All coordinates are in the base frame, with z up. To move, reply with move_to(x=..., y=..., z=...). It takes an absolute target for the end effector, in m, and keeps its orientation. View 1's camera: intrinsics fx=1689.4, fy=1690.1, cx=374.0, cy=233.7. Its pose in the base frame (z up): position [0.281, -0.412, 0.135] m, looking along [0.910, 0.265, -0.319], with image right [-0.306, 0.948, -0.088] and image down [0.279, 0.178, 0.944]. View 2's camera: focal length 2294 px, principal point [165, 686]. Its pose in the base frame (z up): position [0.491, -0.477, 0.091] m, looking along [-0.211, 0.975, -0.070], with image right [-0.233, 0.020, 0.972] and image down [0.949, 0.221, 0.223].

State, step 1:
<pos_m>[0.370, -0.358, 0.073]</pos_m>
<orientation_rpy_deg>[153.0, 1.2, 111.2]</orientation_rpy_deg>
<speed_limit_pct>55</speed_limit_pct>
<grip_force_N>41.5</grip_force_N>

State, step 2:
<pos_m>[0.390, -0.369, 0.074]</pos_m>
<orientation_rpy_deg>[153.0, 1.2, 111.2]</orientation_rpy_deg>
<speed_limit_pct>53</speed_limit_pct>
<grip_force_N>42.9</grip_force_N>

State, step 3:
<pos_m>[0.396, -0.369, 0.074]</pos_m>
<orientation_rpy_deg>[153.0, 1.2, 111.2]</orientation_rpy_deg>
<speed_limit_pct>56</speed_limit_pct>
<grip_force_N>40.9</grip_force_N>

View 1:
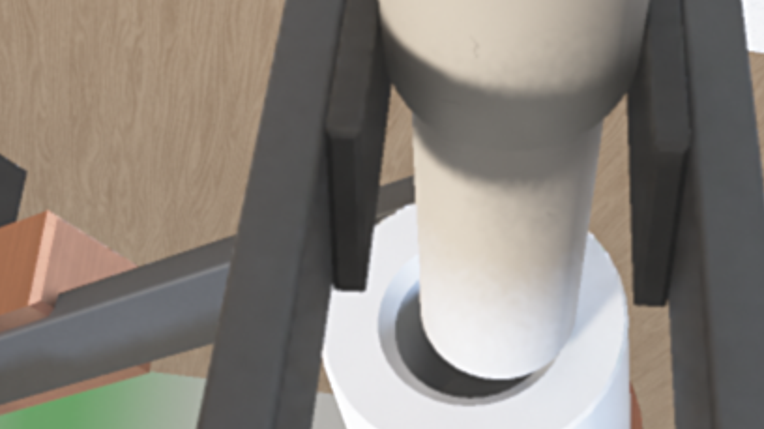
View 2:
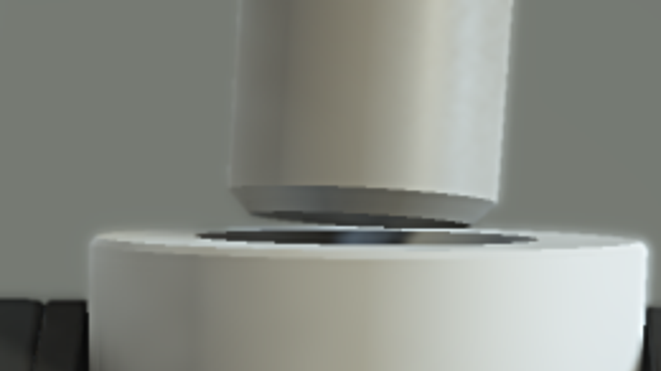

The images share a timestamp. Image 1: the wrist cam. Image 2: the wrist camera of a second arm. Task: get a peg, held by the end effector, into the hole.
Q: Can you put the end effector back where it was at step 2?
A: move_to(x=0.390, y=-0.369, z=0.074)
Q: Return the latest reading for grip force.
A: 40.9 N
